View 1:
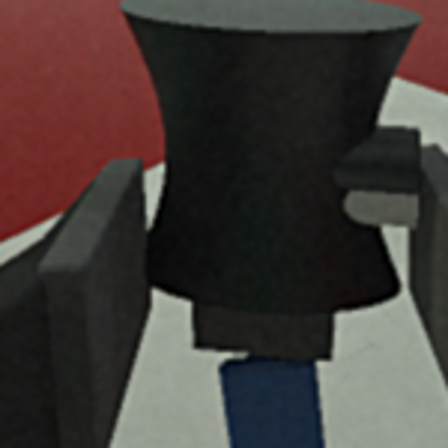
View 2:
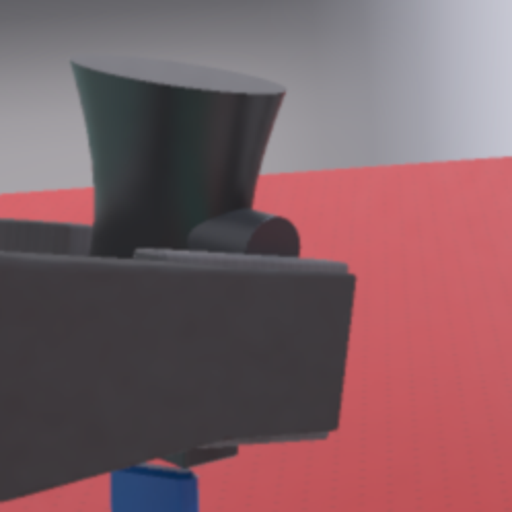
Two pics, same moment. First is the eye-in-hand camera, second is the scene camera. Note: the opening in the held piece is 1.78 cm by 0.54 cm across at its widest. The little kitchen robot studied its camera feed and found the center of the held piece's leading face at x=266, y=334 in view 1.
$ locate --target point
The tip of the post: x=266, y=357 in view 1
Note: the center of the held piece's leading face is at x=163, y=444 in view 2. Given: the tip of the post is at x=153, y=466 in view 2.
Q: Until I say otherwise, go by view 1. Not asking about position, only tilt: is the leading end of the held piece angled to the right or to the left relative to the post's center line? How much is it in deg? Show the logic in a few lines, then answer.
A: Leading end at x=266, y=334
50 mm back along its center line: x=268, y=55
If it were straight, that would be at x=231, y=52
The difference has a component of 36.1 px to the right
At about 6.76 px/mm, that's 36.1 / 6.76 = 5.3 mm
Its rear end leans asin(5.3 / 50) = 6° that way, so its leading end points to the left
Answer: left, 6°

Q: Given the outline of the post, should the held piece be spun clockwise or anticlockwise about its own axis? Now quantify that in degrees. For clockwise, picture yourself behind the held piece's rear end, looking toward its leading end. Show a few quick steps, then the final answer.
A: Across its leading end, its midline runs from x=198, y=328 to x=334, y=340
Matched to the post, that would run from x=197, y=335 to x=334, y=333
So it's rolled about 9° clockwise
Answer: anticlockwise, 9°

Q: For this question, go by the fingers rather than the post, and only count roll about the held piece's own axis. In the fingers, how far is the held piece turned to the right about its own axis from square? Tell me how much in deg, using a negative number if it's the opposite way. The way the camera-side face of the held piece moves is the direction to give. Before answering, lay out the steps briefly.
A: Across its leading end, its midline runs from x=198, y=328 to x=334, y=340
Square in the fingers, that would run from x=197, y=335 to x=334, y=333
So it's rolled about 9° to the left
Answer: -9

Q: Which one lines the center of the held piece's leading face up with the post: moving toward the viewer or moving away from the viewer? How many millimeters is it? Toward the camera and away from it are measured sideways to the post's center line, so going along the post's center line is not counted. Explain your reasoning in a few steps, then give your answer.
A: View 1: leading end at x=266, y=334, post at x=266, y=357
View 2: leading end at x=163, y=444, post at x=153, y=466
Let g be the gap along the axis, d the offset away from view 1's camera, and s the offset to the right in view 1
s ≈ 0.4 mm
In view 1 it looks 3.6 mm out along the axis: 0.77 g + 0.63 d = 3.6
In view 2 it looks 3.2 mm out along the axis: 0.98 g + 0.17 d - 0.13 s = 3.2
Solving: g = 3.0 mm, d = 2.1 mm
Answer: toward, 2.1 mm

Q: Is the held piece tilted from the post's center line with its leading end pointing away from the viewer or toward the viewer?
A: away

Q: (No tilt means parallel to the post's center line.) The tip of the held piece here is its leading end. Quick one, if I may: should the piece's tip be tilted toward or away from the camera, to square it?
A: Toward

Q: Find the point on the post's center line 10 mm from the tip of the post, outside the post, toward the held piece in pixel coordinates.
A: x=260, y=306

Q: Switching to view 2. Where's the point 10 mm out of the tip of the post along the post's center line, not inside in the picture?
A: x=151, y=400

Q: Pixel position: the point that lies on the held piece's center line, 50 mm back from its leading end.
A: x=173, y=119

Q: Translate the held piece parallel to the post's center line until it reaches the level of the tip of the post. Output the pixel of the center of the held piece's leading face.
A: x=164, y=463

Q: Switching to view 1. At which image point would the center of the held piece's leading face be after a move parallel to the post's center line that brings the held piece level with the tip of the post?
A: x=267, y=349

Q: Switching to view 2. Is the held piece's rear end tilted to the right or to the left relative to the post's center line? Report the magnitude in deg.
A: right, 3°

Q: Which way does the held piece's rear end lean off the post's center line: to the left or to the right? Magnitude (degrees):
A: right, 3°
